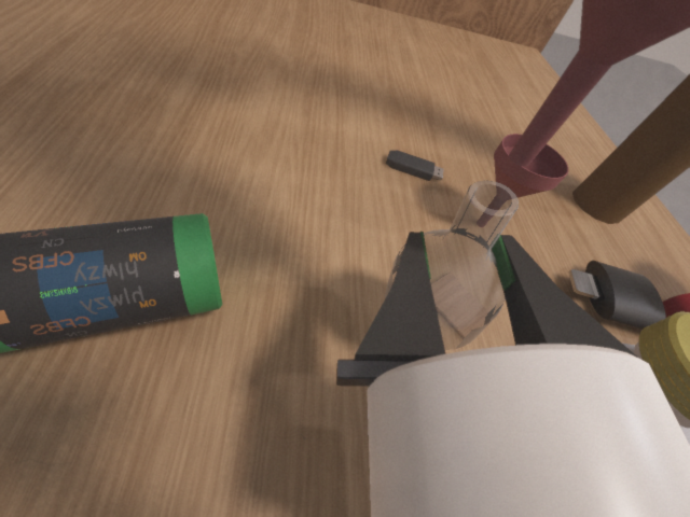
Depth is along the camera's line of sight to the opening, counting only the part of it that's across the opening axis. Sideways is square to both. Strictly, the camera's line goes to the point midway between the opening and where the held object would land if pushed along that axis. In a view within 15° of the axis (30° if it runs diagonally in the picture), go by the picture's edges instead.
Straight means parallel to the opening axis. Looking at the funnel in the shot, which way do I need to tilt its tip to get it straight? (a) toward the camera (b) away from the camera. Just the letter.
b
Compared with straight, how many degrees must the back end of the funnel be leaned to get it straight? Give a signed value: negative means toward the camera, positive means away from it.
-5°
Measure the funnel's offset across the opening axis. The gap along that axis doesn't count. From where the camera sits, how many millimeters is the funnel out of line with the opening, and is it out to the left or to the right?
1.2 mm, to the right
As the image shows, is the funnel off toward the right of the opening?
Yes
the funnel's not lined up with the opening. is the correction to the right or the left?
to the left
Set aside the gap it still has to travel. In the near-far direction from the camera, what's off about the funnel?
It's too far from the camera.
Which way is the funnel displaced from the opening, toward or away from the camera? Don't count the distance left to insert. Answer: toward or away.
away
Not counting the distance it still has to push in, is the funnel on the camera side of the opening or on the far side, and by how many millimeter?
On the far side, 8.1 mm.
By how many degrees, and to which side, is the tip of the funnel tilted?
7° to the left
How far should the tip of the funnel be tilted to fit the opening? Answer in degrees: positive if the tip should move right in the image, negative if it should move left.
+7°
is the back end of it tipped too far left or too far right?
right
